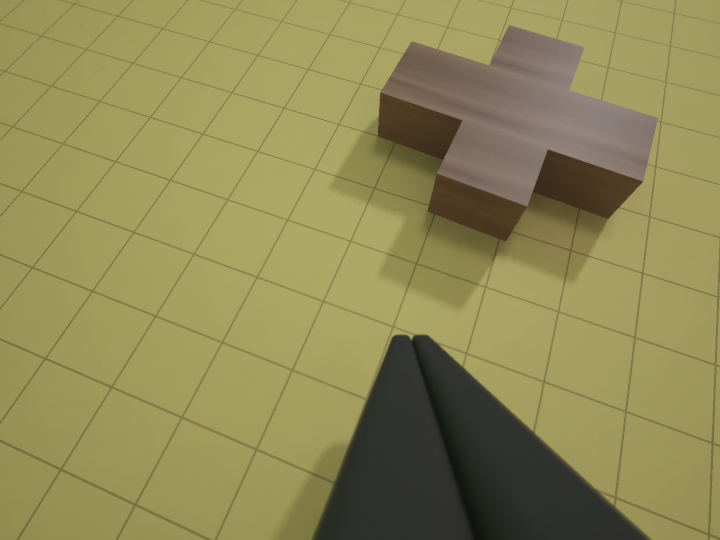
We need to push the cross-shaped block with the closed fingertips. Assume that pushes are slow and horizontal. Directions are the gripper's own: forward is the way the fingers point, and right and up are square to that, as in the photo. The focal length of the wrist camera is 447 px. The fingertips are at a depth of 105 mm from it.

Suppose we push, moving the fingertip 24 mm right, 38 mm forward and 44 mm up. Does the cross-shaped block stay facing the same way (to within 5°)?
Yes.
